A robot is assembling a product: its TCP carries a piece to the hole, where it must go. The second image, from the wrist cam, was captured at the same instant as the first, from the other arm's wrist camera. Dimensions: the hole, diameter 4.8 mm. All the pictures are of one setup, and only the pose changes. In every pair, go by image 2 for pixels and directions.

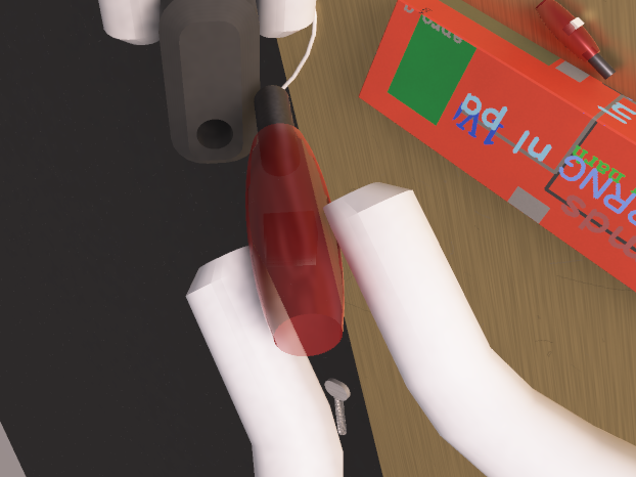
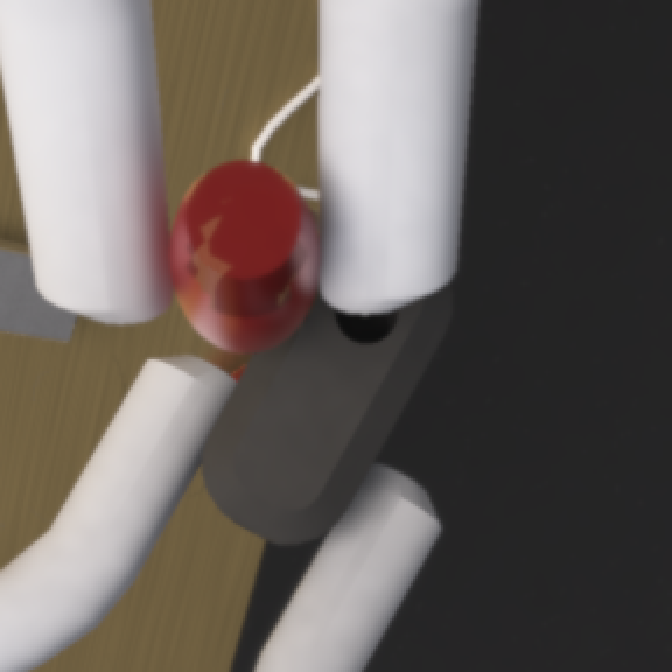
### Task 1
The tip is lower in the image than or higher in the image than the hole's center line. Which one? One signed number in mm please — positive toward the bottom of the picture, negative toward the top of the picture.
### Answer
1.0
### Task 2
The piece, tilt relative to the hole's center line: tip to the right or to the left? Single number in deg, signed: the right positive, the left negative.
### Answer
0
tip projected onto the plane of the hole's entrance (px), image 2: (247, 326)

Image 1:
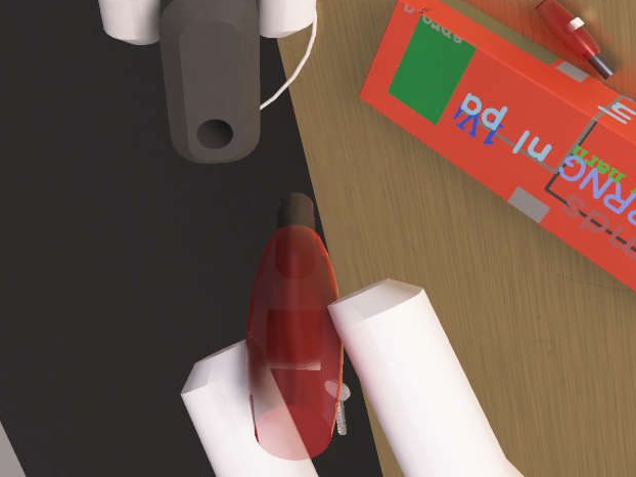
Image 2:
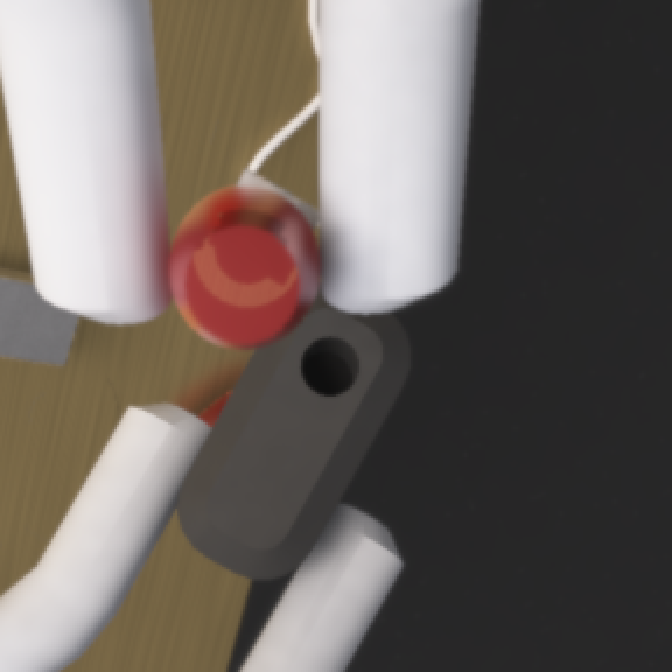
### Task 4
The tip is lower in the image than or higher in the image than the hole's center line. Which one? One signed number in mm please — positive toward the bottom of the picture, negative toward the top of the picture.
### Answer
-8.0
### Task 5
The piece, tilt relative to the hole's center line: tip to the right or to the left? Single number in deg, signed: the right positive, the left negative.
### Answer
0
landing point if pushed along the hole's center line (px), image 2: (250, 265)

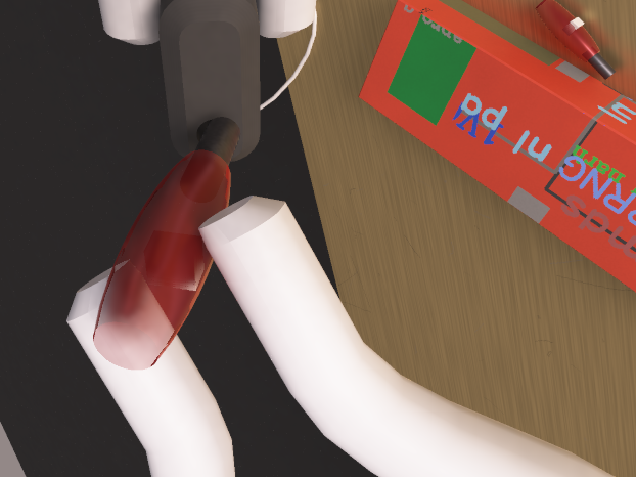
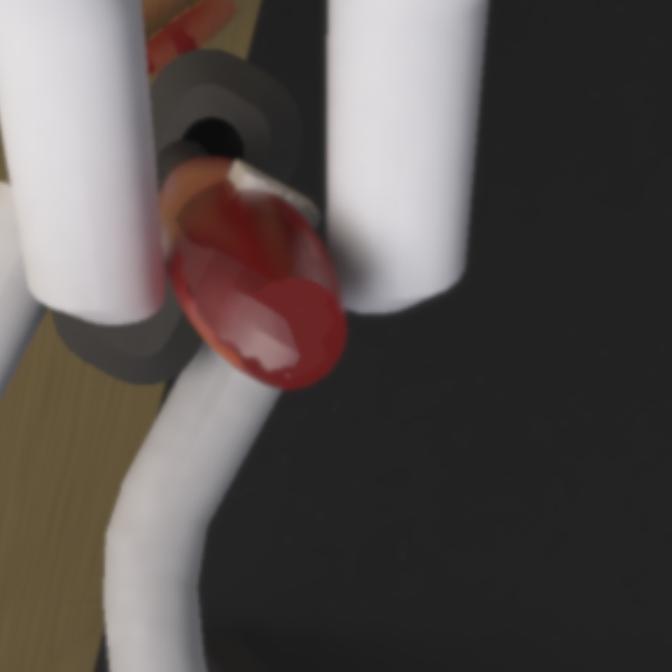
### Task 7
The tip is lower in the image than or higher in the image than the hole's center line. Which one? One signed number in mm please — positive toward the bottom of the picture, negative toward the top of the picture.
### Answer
1.3
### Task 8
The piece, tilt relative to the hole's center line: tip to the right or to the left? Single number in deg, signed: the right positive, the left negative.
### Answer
-11
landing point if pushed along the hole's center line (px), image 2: (183, 170)
